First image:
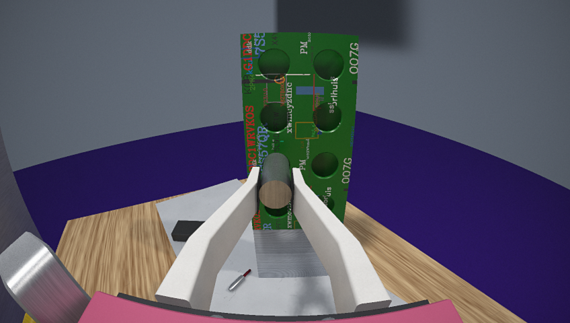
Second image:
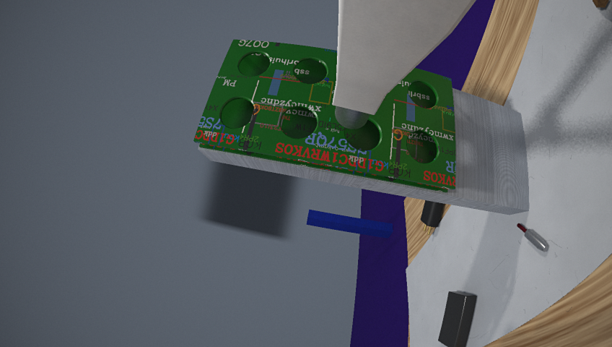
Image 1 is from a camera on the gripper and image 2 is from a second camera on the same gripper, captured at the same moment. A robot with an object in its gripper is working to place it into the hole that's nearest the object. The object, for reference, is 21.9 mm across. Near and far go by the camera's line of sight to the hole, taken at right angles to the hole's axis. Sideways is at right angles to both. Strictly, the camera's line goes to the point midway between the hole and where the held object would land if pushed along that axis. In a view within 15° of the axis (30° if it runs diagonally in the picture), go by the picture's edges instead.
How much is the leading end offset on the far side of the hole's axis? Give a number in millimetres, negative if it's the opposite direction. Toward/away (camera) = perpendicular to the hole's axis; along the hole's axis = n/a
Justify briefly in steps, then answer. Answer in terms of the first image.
The first image: leading end at (276, 164), hole at (276, 166)
The second image: leading end at (351, 113), hole at (363, 133)
Let g be the gap along the axis, d the offset away from the first image's camera, and s the offset to the right in the first image
s ≈ 0.0 mm
In the first image it looks -1.8 mm out along the axis: 0.41 g + 0.91 d = -1.8
In the second image it looks -12.3 mm across the axis (right is positive): 0.96 d - 0.26 s = -12.3
Solving: g = 24.0 mm, d = -12.8 mm
Answer: -12.8

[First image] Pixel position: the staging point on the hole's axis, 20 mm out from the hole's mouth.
(275, 175)

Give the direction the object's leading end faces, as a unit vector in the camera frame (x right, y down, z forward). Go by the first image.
[-0.02, -0.38, 0.92]

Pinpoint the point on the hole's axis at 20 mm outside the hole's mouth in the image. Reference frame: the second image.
(369, 121)

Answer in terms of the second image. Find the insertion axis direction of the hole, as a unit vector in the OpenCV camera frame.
[0.00, 0.25, 0.97]

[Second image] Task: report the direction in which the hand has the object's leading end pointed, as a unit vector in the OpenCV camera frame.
[0.01, 0.26, 0.97]

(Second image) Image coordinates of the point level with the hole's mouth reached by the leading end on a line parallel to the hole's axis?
(346, 128)

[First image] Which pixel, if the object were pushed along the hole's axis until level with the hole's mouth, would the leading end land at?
(276, 154)
